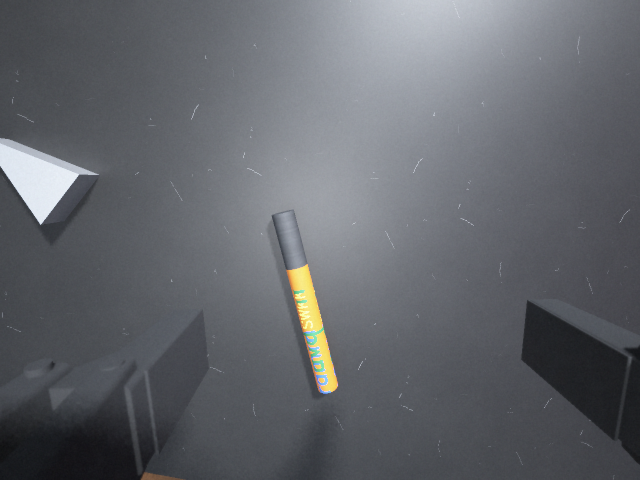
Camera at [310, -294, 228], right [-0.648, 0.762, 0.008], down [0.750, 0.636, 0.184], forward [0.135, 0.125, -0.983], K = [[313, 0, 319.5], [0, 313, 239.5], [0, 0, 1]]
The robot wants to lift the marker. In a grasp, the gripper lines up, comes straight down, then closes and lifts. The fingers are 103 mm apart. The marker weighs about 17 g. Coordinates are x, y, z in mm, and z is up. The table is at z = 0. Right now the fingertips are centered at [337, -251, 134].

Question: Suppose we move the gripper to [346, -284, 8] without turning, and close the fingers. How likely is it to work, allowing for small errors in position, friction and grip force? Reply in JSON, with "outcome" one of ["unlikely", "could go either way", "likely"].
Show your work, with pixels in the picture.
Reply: Open fingertips: [223, 233] and [368, 229]
Their height above the table: 8 mm
Way in: clear.
The fingers overlap it by 8 mm from their tips.
Width at the pads: 19 mm
Once gripped, the pads press on it head-on.
Weight: about 17 g
Center of mass: [306, 303], 56 mm horizontally from the middle of where it's gripped
The pads can hold that.
Answer: {"outcome": "likely"}

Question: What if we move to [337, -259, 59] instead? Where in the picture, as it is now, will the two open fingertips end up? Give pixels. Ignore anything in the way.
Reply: [241, 264] and [426, 258]

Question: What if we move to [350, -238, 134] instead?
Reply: [213, 390] and [521, 381]

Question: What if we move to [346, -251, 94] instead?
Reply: [224, 309] and [453, 303]

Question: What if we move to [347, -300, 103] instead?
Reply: [120, 248] and [374, 241]

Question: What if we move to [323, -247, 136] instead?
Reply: [239, 318] and [569, 308]

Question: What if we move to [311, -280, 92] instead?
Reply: [219, 209] and [458, 202]

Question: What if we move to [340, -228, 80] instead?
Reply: [275, 318] and [480, 312]

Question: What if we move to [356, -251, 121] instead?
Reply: [187, 358] and [463, 350]
